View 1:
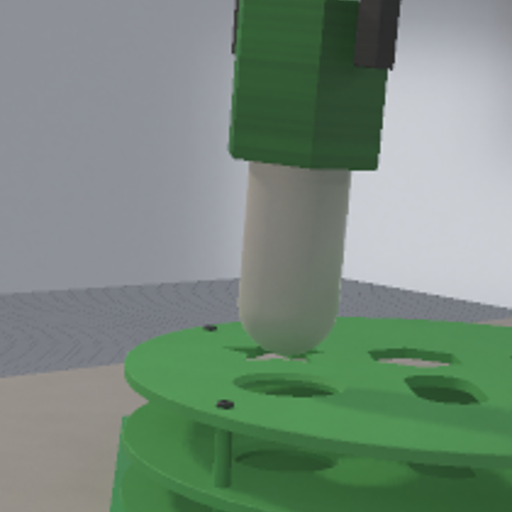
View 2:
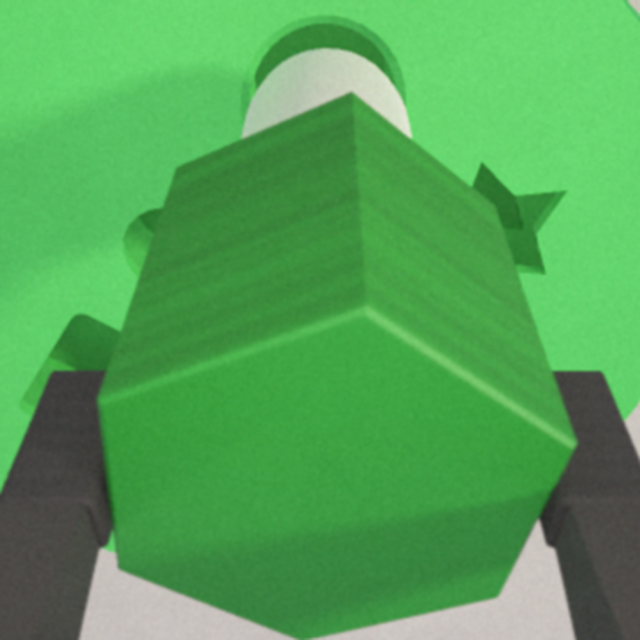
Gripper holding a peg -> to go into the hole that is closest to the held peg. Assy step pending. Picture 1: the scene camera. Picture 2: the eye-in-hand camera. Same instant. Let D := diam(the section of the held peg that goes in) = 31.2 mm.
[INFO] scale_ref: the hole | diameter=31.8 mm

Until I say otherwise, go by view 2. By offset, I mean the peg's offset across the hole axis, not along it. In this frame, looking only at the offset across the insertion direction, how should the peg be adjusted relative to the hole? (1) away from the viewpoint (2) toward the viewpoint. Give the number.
1
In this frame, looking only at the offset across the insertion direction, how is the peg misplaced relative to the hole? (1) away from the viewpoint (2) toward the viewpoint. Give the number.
2
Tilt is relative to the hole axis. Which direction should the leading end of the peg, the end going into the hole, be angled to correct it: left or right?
left
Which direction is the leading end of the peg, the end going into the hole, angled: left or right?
right
